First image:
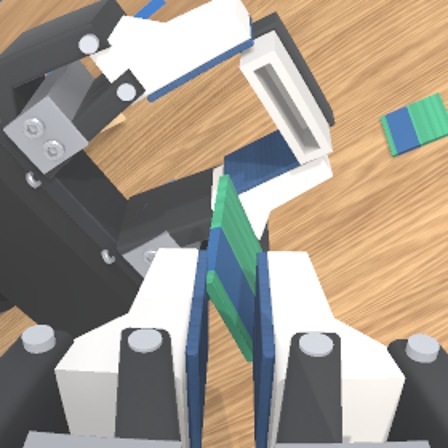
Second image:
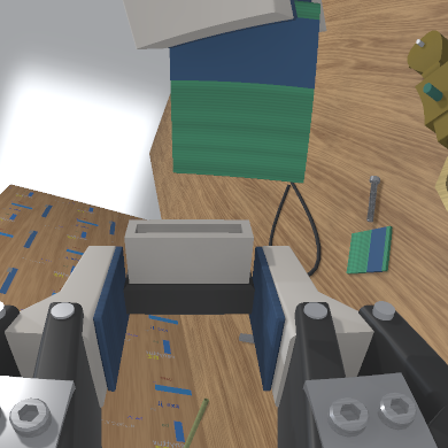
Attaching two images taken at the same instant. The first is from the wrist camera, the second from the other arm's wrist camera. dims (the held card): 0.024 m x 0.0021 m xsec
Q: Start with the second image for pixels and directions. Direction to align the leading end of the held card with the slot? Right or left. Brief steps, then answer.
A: Leading end at (238, 175), slot at (189, 228)
Gap along the axis ≈ 20.8 mm
Pushed straight in, it lands at (231, 267)
Its miss has a component of 43.7 px right
Scale that way ≈ 4.38 px/mm
Offset = 43.7 / 4.38 = 10.0 mm
So: left

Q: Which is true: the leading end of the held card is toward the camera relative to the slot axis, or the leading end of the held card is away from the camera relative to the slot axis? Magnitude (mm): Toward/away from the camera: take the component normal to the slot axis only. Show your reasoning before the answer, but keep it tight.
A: The second image: leading end at (238, 175), slot at (189, 228)
The first image: leading end at (242, 216), slot at (288, 110)
Let g be the gap along the axis, d the offset away from the second image's camera, and s the offset to the right in the second image
s ≈ 10.0 mm
In the second image it looks 9.8 mm out along the axis: 0.87 g + 0.49 d - 0.03 s = 9.8
In the first image it looks -11.4 mm across the axis (right is positive): 0.93 d + 0.37 s = -11.4
Solving: g = 20.8 mm, d = -16.2 mm
So: toward, 16.2 mm

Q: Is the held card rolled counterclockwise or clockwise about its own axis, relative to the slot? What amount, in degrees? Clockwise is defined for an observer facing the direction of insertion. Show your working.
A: Across its leading end, its midline runs from (174, 171) to (303, 181)
Matched to the slot, that would run from (172, 175) to (301, 176)
So it's rolled about 11° clockwise
So: clockwise, 11°

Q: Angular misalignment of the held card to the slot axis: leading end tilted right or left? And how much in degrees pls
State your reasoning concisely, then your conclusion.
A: Leading end at (238, 175)
20 mm back along its center line: (242, 67)
If it were straight, that would be at (244, 67)
The difference has a component of 1.7 px left
At about 6.04 px/mm, that's 1.7 / 6.04 = 0.3 mm
Its back end leans asin(0.3 / 20) = 1° that way, so its leading end points right
So: right, 1°

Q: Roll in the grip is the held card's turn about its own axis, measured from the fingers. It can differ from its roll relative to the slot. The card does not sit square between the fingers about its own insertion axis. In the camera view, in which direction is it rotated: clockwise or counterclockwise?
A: Counterclockwise
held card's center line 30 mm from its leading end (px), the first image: (232, 317)
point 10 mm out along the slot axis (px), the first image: (289, 131)
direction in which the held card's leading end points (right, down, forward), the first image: [0.07, -0.73, 0.68]
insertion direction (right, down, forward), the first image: [0.05, -0.73, 0.68]
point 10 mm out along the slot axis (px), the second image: (189, 191)
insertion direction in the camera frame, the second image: [-0.01, 0.80, 0.60]
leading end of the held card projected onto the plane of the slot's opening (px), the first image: (246, 164)
